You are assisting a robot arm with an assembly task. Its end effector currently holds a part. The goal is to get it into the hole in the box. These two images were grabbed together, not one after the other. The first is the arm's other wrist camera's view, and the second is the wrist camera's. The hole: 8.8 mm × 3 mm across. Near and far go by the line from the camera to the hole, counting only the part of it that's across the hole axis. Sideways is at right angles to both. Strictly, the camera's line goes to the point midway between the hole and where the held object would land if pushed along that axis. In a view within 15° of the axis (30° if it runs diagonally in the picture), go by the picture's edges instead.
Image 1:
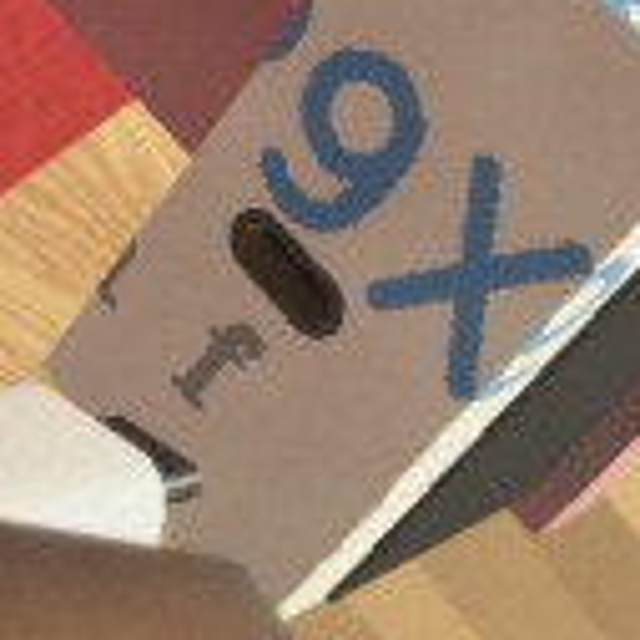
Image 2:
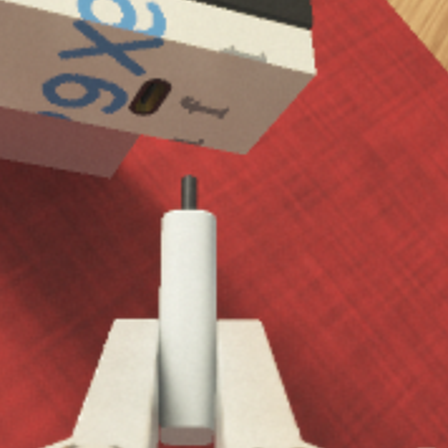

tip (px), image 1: (154, 455)
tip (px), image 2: (189, 186)
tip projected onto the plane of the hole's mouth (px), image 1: (336, 379)
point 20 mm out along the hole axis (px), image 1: (112, 332)
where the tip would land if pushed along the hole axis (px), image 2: (183, 75)
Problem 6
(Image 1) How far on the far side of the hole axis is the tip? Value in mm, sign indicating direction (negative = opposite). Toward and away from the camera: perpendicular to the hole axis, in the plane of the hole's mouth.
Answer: -0.4
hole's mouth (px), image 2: (150, 97)
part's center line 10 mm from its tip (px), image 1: (46, 482)
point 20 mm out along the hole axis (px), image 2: (153, 200)
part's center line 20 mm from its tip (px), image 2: (188, 307)
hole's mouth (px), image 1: (285, 272)
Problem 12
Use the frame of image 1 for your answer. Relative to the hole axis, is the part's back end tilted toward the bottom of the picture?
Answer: no
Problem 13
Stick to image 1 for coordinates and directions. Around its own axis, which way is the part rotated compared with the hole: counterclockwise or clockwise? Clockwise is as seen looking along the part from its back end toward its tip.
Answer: counterclockwise
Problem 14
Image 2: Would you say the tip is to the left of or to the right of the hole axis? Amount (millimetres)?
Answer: 5.8 mm right
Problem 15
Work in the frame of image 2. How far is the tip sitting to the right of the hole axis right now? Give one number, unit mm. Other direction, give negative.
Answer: +5.8
